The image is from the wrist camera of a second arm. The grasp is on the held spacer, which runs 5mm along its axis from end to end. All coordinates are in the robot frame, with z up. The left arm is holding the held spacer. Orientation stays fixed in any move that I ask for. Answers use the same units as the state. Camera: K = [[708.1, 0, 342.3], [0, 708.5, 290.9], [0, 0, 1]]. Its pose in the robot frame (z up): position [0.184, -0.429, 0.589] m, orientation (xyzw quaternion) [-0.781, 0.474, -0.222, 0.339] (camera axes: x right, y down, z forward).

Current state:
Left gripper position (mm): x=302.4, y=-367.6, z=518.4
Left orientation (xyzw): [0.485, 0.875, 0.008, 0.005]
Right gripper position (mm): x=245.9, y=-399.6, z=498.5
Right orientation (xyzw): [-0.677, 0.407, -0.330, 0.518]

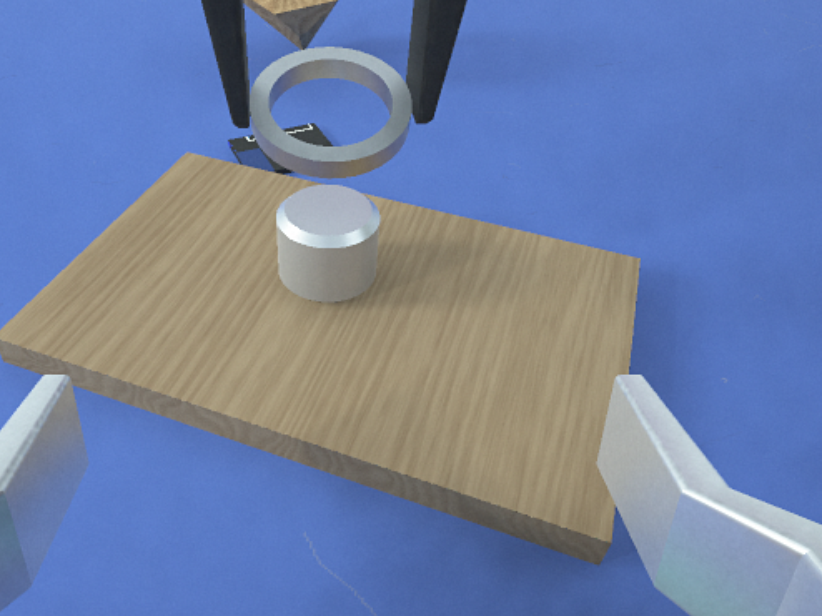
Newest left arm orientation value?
[0.485, 0.875, 0.008, 0.005]
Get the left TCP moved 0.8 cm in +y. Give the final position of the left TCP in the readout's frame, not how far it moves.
x=302.4, y=-359.6, z=518.4
